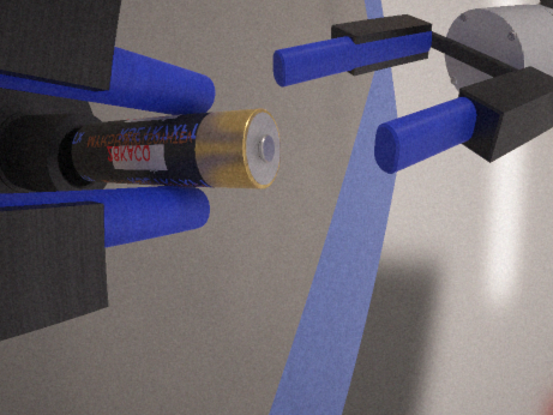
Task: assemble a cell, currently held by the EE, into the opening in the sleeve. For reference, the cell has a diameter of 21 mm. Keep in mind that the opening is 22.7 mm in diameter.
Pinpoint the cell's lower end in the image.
(93, 152)

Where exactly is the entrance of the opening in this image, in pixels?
(82, 157)

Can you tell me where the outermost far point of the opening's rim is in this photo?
(104, 158)

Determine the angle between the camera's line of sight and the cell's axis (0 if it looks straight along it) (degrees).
38 degrees

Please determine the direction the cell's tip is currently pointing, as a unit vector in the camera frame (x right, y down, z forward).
[-0.94, 0.03, 0.35]

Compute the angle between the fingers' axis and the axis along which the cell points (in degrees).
90 degrees

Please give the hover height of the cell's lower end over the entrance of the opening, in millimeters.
11.9 mm

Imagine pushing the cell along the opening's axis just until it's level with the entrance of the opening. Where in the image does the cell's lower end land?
(75, 151)

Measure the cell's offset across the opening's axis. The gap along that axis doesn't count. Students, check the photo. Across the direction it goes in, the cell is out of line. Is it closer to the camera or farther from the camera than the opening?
Closer

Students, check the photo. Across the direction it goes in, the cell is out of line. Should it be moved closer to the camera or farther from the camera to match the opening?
Farther

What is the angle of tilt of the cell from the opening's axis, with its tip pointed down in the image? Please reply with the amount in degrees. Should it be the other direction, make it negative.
3

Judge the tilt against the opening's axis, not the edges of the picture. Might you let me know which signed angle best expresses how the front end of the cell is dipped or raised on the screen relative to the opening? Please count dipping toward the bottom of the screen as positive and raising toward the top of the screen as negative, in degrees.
+3°
